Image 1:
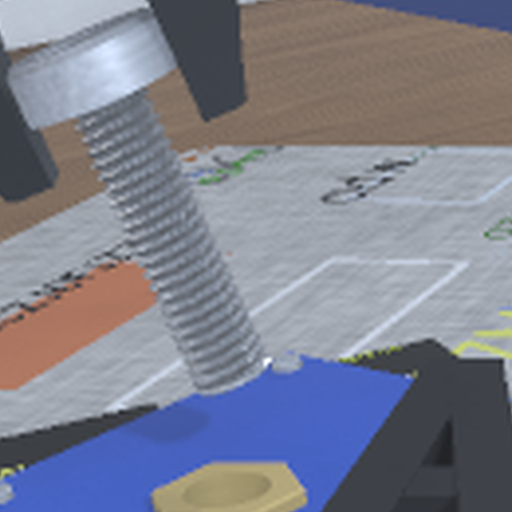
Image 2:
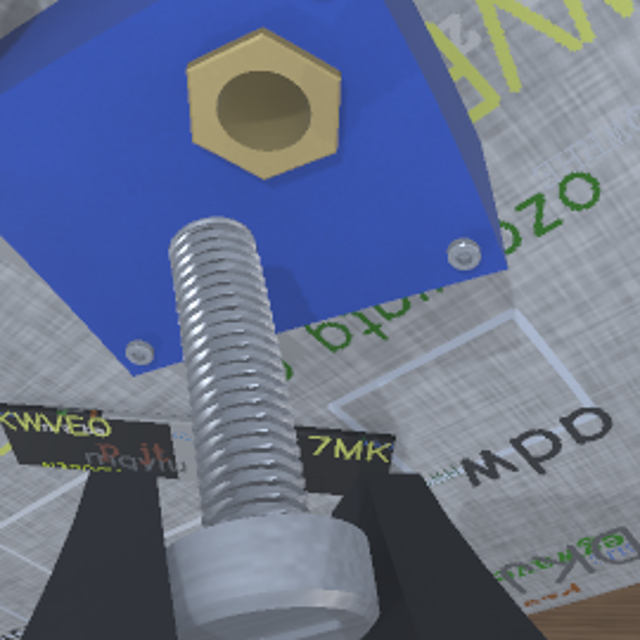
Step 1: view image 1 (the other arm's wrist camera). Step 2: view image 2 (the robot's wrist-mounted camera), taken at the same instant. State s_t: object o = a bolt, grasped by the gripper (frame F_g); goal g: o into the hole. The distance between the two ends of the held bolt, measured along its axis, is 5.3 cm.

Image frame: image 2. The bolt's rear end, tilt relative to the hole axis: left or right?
Right

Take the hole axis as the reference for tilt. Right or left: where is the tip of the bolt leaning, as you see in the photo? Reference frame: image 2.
left

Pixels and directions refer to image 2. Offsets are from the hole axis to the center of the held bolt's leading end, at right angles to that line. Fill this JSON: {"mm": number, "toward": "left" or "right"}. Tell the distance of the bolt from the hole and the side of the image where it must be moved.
{"mm": 3.8, "toward": "right"}

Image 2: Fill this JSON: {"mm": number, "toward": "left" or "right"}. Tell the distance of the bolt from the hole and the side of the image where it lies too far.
{"mm": 3.8, "toward": "left"}

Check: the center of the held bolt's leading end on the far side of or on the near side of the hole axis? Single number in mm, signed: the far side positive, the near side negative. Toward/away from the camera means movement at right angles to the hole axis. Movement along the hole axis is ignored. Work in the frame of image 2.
15.9

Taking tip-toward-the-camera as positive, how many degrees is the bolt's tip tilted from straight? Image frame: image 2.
4.1 degrees

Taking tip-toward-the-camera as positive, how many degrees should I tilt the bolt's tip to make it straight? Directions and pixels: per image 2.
-4.1 degrees

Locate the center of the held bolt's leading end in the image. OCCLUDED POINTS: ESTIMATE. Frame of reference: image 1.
[235, 378]

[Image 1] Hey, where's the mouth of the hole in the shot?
[226, 489]

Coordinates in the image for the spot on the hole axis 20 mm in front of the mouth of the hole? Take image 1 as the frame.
[206, 354]

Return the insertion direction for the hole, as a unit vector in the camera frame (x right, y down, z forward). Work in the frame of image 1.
[0.11, 0.94, 0.31]

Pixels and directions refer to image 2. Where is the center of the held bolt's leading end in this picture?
[212, 246]

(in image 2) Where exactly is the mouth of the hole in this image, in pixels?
[263, 112]

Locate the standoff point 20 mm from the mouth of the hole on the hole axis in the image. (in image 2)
[251, 200]

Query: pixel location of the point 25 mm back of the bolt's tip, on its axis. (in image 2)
[239, 402]

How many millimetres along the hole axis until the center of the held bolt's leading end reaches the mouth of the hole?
10.4 mm

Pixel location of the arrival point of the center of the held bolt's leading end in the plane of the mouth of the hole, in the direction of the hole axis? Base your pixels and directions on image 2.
[220, 200]

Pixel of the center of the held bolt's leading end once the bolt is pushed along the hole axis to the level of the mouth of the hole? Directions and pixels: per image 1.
[244, 444]

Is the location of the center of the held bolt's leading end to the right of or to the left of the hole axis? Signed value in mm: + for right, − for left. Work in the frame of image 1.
3.5

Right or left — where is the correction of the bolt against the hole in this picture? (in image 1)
Left
